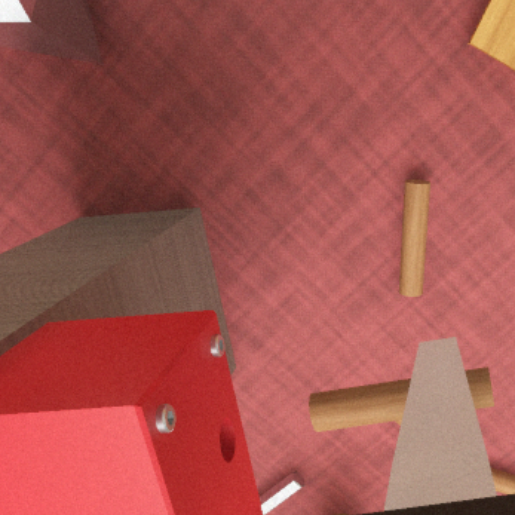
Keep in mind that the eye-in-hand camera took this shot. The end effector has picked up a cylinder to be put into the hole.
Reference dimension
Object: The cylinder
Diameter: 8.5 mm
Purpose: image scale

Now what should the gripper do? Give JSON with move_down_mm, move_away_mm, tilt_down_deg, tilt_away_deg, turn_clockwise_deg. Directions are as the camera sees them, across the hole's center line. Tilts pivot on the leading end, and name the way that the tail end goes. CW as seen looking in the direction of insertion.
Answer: {"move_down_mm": 4.5, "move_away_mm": -10.1, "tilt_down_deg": 4, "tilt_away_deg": 3, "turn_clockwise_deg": 0}
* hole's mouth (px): x=227, y=440
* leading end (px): x=314, y=412
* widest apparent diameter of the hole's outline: 45 px
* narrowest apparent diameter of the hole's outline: 15 px
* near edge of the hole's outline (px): x=219, y=441
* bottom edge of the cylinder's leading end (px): x=317, y=432
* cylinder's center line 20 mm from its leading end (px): x=405, y=399
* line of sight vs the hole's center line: 71°
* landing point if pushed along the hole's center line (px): x=242, y=417
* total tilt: 5°
